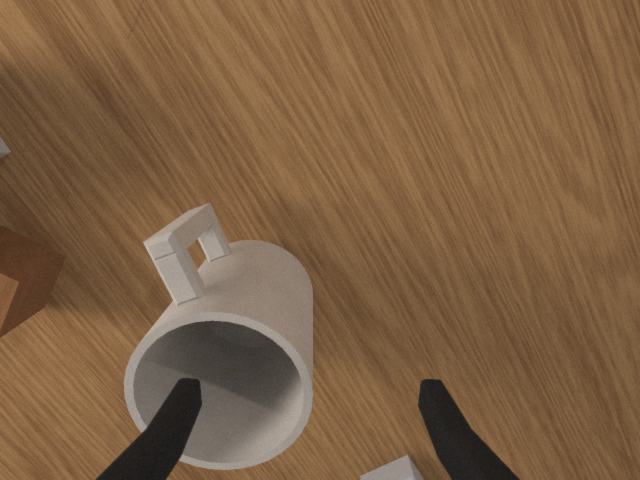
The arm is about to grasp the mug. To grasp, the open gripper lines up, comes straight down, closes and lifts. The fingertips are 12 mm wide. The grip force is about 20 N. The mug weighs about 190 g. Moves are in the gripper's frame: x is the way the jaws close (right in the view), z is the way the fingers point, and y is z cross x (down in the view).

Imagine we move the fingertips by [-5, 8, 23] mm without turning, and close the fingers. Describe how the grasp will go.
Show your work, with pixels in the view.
Open fingertips: [206, 370] and [389, 371]
Their height above the table: 83 mm
Way in: clear.
The fingers overlap it by 6 mm from their tips.
Width at the pads: 5 mm
Once gripped, the pads press on it about 5° from head-on.
Weight: about 190 g
Center of mass: [237, 318], 35 mm horizontally from the middle of where it's gripped
The pads can hold that.
Answer: It's held firmly, and lifts cleanly.
